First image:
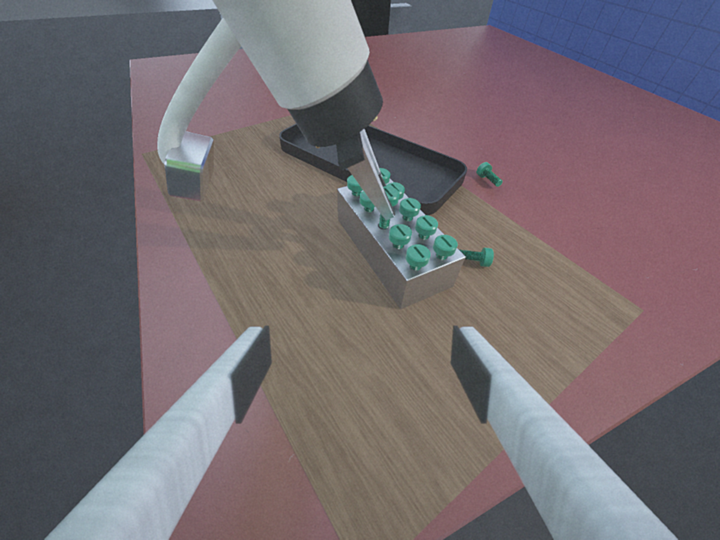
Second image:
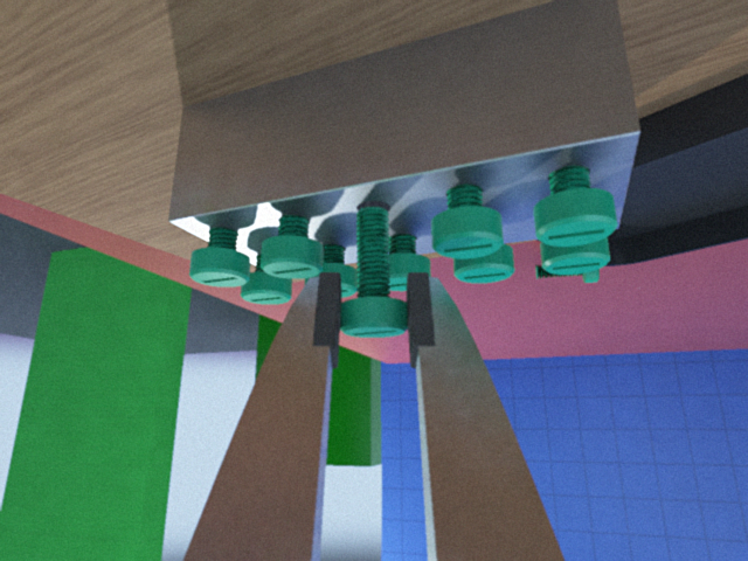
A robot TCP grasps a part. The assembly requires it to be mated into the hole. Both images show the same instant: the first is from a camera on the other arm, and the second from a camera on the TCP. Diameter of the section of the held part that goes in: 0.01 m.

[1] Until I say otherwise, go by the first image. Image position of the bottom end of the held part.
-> [384, 225]
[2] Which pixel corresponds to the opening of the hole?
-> [383, 225]
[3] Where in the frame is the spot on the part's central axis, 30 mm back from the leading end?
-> [387, 198]
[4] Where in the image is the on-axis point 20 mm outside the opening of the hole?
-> [385, 208]
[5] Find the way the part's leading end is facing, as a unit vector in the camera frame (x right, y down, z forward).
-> [-0.04, 0.66, 0.75]
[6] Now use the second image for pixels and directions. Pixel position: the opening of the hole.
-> [373, 208]
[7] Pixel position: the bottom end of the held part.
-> [372, 213]
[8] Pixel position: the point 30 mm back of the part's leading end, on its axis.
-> [373, 311]
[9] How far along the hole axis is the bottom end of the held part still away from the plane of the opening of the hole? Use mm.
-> 1 mm
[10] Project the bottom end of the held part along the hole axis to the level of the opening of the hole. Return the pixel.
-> [372, 209]
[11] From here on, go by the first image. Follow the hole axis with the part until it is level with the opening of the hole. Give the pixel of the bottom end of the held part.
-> [384, 226]
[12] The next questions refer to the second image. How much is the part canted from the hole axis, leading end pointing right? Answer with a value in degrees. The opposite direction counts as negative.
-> -1
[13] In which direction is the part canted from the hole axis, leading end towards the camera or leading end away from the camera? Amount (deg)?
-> 0 deg
